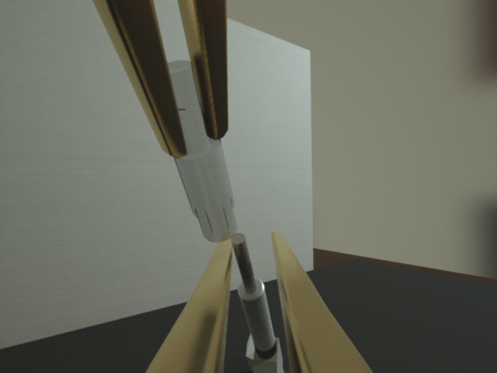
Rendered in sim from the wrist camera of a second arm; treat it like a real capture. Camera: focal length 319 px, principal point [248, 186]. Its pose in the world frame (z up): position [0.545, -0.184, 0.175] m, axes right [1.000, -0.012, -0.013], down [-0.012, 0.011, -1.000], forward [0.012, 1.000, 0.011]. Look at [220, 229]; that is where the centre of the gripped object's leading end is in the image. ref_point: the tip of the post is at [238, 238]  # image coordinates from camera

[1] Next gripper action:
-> Move the gripped object 5.0 mm to the right and 4.2 mm away from the viewer. Then push it straight on.
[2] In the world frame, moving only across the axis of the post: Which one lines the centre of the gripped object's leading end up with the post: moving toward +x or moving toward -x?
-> +x
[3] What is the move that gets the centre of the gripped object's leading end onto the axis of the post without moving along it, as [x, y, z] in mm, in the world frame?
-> [3.9, 3.6, 3.9]
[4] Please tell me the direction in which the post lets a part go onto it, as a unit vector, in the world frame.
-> [0.14, 0.65, -0.74]
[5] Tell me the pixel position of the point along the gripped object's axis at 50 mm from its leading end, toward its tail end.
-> [178, 82]
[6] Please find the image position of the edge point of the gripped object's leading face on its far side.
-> [217, 217]
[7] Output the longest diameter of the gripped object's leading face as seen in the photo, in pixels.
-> 35 px
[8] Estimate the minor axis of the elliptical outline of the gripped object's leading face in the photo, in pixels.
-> 25 px
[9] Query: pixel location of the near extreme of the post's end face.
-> [239, 243]
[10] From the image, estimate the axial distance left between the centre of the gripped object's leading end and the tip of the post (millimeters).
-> 11.7 mm
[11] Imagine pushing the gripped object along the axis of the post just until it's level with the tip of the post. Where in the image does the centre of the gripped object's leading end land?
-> [226, 251]
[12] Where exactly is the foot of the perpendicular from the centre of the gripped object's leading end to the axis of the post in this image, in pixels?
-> [232, 216]
